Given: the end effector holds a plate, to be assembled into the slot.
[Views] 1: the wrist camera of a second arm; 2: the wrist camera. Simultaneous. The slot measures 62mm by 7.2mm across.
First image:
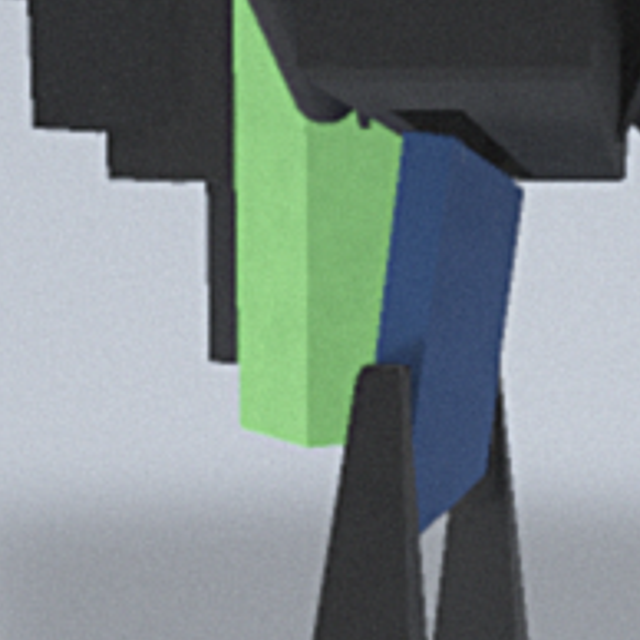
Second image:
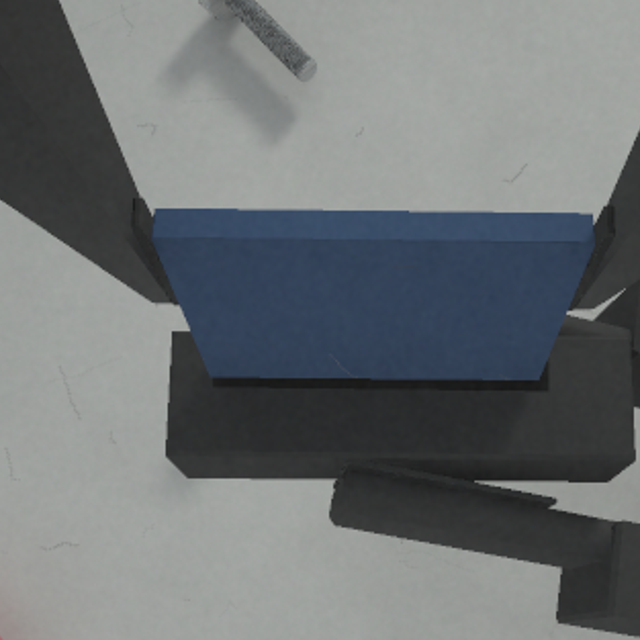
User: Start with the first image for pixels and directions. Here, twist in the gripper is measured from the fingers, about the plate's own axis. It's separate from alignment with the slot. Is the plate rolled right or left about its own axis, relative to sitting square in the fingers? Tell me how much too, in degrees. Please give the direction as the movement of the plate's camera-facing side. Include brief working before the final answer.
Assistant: Across its leading end, its midline runs from (456, 162) to (496, 167)
Square in the fingers, that would run from (456, 162) to (496, 167)
So it's rolled about 0°
So: 0°
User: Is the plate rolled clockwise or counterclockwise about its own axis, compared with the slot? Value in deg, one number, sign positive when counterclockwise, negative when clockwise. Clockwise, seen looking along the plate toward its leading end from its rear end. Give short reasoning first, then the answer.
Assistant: Across its leading end, its midline runs from (456, 162) to (496, 167)
Matched to the slot, that would run from (456, 162) to (496, 167)
So it's rolled about 0°
So: 0
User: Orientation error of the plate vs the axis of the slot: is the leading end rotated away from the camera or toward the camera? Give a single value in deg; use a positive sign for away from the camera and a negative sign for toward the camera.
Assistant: -2
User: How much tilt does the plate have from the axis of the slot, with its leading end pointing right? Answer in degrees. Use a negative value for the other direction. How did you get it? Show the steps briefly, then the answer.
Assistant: Leading end at (476, 164)
30 mm back along its center line: (442, 413)
If it were straight, that would be at (470, 416)
The difference has a component of 27.9 px left
At about 8.18 px/mm, that's 27.9 / 8.18 = 3.4 mm
Its rear end leans asin(3.4 / 30) = 7° that way, so its leading end points right
So: 7
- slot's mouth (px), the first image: (475, 150)
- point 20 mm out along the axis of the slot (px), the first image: (471, 320)
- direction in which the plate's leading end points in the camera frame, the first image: [0.14, -0.98, -0.14]
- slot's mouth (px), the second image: (381, 370)
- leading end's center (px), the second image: (375, 367)
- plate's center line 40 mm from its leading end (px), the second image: (374, 232)
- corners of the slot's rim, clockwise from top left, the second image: (213, 349), (548, 354), (549, 391), (212, 387)
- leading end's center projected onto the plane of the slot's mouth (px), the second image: (375, 370)
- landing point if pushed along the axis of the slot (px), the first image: (476, 151)
